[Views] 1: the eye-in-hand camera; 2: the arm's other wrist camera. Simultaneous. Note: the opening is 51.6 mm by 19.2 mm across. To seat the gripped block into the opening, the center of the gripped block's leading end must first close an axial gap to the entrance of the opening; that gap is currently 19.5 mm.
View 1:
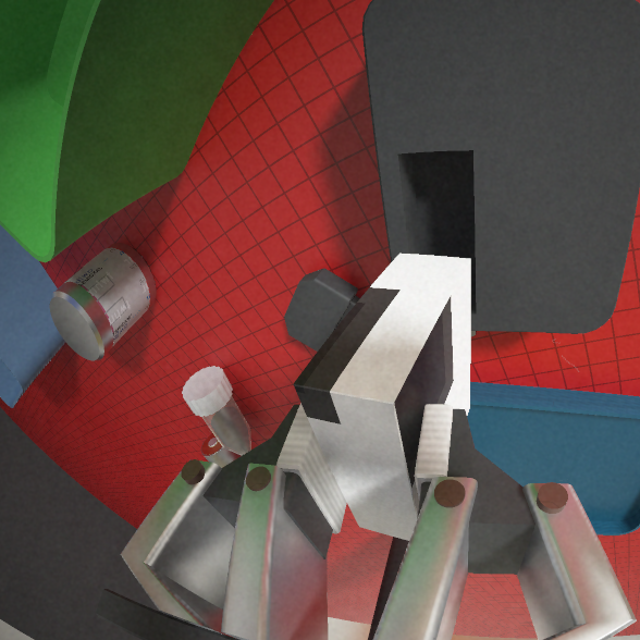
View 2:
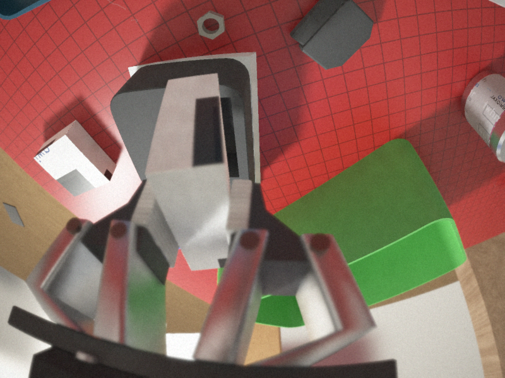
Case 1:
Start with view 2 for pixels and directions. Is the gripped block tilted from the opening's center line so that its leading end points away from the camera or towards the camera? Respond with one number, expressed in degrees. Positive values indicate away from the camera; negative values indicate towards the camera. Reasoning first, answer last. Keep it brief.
Leading end at (202, 131)
30 mm back along its center line: (202, 186)
If it were straight, that would be at (184, 187)
The difference has a component of 3.9 px towards the camera
At about 1.95 px/mm, that's 3.9 / 1.95 = 2.0 mm
Its tail end leans asin(2.0 / 30) = 4° that way, so its leading end points away from the camera
Final answer: 4

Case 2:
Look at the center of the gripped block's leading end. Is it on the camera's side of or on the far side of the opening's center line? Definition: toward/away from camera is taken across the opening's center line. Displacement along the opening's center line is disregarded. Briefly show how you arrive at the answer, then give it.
View 2: leading end at (202, 131), opening at (216, 142)
View 1: leading end at (439, 338), opening at (440, 239)
Let g be the gap along the axis, d the offset away from view 2's camera, and s the offset to the right in view 2
s ≈ -7.7 mm
In view 2 it looks -2.6 mm out along the axis: 0.64 g + 0.76 d + 0.03 s = -2.6
In view 1 it looks 26.2 mm out along the axis: 0.39 g - 0.91 d - 0.09 s = 26.2
Solving: g = 19.6 mm, d = -19.6 mm
Final answer: camera's side

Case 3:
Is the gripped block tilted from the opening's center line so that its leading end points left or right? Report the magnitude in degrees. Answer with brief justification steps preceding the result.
Leading end at (202, 131)
30 mm back along its center line: (202, 186)
If it were straight, that would be at (184, 187)
The difference has a component of 17.1 px right
At about 3.06 px/mm, that's 17.1 / 3.06 = 5.6 mm
Its tail end leans asin(5.6 / 30) = 11° that way, so its leading end points left
Final answer: left, 11 deg

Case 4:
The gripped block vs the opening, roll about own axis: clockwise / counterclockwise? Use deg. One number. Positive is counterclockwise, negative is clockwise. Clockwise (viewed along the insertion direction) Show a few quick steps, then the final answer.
Across its leading end, its midline runs from (180, 134) to (223, 129)
Matched to the opening, that would run from (181, 135) to (223, 128)
So it's rolled about 1° clockwise
Final answer: -1
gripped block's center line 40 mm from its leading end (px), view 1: (384, 453)
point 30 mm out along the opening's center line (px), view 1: (428, 291)
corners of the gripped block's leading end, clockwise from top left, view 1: (400, 252), (471, 258), (470, 406), (417, 396)
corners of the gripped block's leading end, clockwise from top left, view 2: (168, 79), (217, 73), (228, 172), (191, 176)
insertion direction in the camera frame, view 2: [0.06, -0.75, 0.66]
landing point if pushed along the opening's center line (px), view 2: (210, 106)
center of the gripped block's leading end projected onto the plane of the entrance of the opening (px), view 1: (445, 301)

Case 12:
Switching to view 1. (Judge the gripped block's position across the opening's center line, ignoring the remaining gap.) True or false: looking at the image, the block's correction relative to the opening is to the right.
False

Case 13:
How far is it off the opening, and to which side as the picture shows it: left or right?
4.7 mm to the right
